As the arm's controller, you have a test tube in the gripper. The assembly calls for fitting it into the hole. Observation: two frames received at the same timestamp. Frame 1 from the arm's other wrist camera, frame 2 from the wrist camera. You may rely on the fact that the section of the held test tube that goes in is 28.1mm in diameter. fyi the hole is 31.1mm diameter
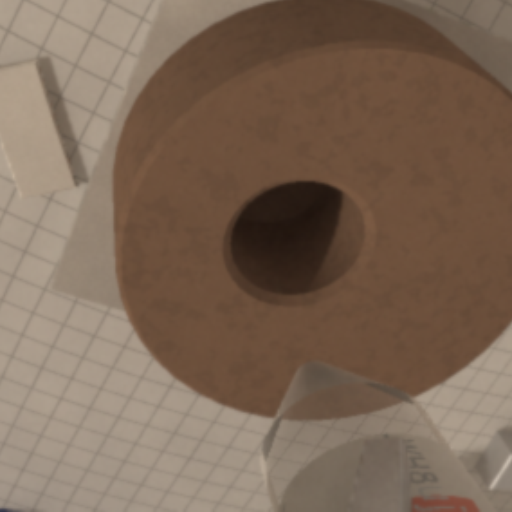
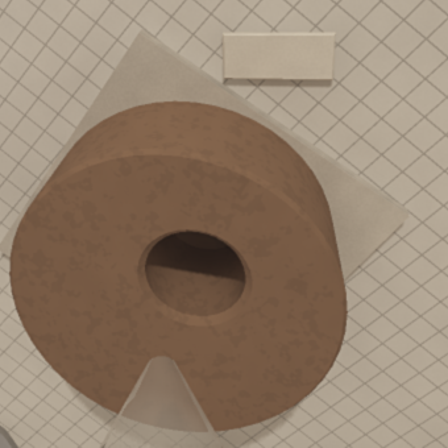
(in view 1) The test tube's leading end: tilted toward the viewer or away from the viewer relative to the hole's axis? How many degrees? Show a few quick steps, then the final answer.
If it were straight, the test tube would be seen about 44° from end-on
It's seen about 34° from end-on
Its tail end leans 44 - 34 = 10° toward the viewer, so its leading end points away from the viewer
Answer: 10° away
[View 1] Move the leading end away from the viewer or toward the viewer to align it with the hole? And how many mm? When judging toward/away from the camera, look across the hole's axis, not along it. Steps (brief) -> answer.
View 1: leading end at [313, 376], hole at [300, 244]
View 2: leading end at [161, 367], hole at [193, 279]
Let g be the gap along the axis, d the offset away from view 1's camera, and s the offset to the right in view 1
s ≈ -7.6 mm
In view 1 it looks 24.2 mm out along the axis: 0.57 g + 0.82 d + 0.03 s = 24.2
In view 2 it looks -3.6 mm across the axis (right is positive): -0.97 d + 0.25 s = -3.6
Solving: g = 40.3 mm, d = 1.8 mm
Answer: 1.8 mm toward
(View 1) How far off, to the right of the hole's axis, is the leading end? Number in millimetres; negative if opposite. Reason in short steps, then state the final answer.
Leading end at [313, 376], hole at [300, 244]
Gap along the axis ≈ 40.1 mm
Pushed straight in, it lands at [271, 261]
Its miss has a component of 33.7 px to the left
Scale that way ≈ 4.44 px/mm
Offset = 33.7 / 4.44 = 7.6 mm
Answer: -7.6
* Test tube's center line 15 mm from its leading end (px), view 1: [333, 419]
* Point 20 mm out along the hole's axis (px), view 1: [322, 295]
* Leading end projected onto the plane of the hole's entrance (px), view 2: [185, 258]
